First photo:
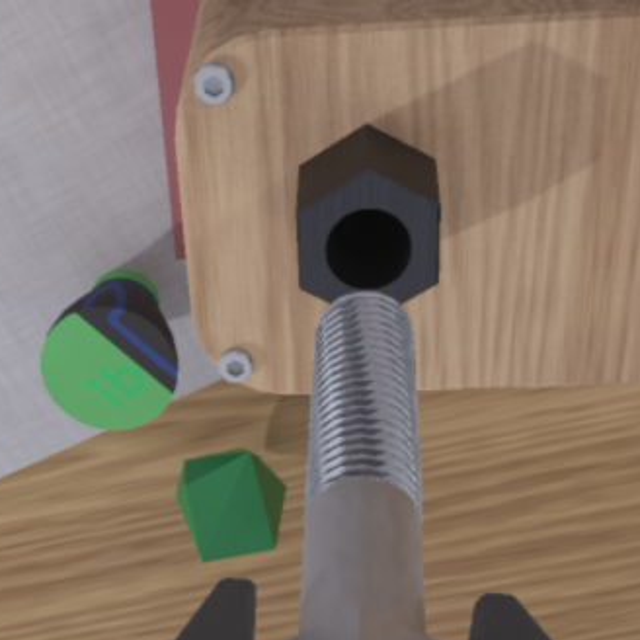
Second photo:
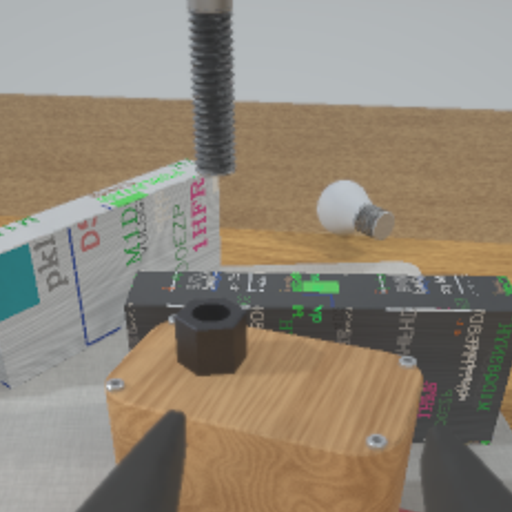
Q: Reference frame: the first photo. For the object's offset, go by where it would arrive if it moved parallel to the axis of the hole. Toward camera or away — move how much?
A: 7 mm away from the camera.
